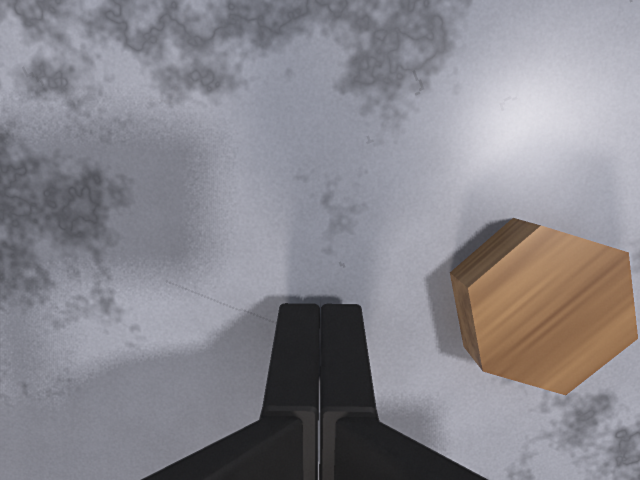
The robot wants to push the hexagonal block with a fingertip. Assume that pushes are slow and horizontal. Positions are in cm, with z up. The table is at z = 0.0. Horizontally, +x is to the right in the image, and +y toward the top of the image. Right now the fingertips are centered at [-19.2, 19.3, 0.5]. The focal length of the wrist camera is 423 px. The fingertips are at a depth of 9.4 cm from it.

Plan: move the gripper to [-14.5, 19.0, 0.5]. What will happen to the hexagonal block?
It slides, and turns counterclockwise by about 25° (seen from above).

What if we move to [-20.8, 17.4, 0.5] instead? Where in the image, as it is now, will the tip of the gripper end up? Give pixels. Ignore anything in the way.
[252, 431]

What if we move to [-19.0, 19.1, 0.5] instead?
[330, 362]
